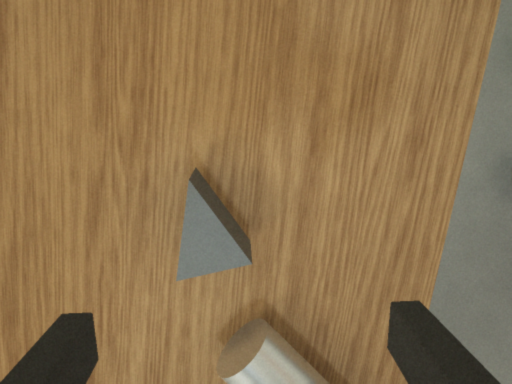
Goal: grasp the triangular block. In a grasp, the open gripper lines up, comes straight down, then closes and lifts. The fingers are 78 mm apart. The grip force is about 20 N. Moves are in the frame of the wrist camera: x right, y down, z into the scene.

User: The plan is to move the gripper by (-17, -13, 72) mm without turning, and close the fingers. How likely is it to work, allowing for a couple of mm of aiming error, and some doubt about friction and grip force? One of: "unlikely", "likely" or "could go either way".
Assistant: unlikely

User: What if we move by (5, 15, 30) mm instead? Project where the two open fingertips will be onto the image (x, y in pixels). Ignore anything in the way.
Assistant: (145, 349) and (374, 340)

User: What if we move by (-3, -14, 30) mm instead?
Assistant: (124, 261) and (352, 254)

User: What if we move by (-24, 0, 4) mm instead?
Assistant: (12, 332) and (298, 321)

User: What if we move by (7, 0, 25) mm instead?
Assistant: (149, 309) and (385, 300)

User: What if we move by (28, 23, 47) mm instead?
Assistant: (219, 351) and (420, 342)
